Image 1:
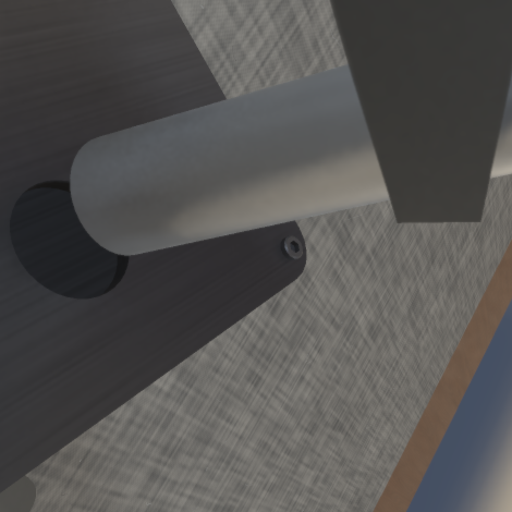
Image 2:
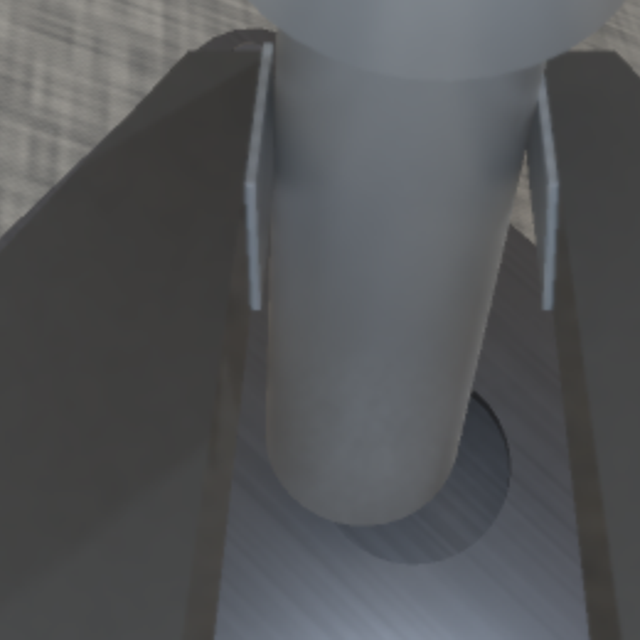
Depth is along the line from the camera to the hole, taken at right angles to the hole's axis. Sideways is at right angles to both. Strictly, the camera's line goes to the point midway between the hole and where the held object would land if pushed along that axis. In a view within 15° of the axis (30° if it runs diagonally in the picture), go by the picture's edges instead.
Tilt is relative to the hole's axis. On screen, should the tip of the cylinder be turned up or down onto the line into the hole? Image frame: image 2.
up
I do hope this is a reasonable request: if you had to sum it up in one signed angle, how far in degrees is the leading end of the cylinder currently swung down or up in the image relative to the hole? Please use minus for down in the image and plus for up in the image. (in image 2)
-13°
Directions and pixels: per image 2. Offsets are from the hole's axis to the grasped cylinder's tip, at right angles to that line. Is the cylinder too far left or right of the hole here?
left
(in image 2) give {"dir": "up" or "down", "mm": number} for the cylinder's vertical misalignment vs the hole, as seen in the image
{"dir": "up", "mm": 1.3}
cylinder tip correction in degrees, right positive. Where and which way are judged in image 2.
4
